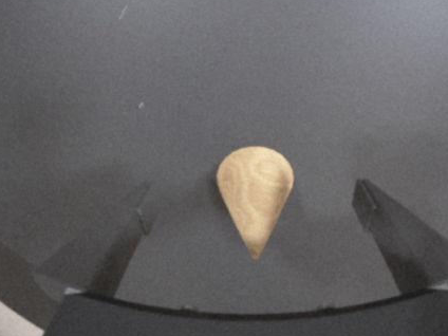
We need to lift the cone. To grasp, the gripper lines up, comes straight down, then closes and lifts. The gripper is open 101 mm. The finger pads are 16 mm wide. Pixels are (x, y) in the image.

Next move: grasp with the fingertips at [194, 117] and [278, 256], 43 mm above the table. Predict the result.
It's held firmly, and lifts cleanly.
